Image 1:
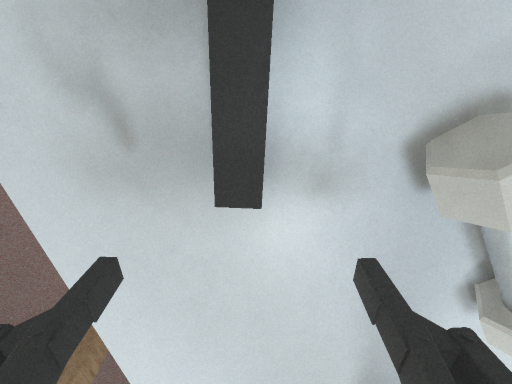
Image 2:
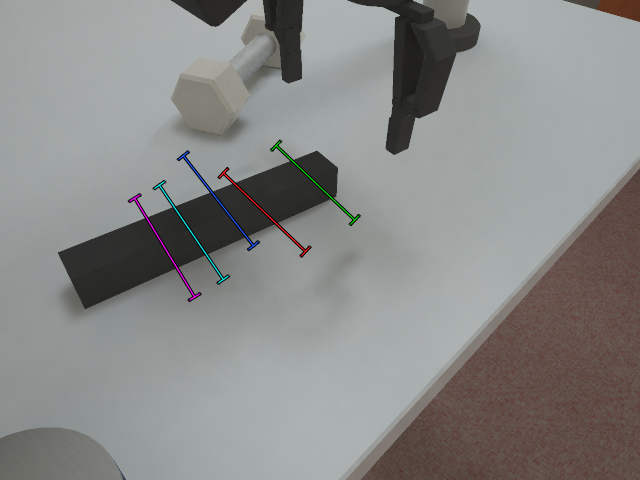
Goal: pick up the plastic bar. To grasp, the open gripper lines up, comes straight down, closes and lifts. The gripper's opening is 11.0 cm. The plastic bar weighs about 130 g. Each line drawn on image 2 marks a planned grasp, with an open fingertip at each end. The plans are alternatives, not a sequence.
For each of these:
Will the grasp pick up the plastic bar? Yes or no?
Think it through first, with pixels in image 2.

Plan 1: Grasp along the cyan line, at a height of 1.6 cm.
Open fingertips: [159, 185] and [223, 279]
Way in: clear.
The fingers overlap it by 1.1 cm from their tips.
Width at the pads: 2.6 cm
Once gripped, the pads press on it head-on.
Weight: about 130 g
Center of mass: [213, 221], 1.9 cm horizontally from the middle of where it's gripped
The pads can hold that.
Answer: Yes

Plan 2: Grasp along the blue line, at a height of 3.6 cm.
Open fingertips: [183, 155] and [253, 245]
Way in: clear.
Between the pads: nothing. They close 0.8 cm short of it.
Answer: No
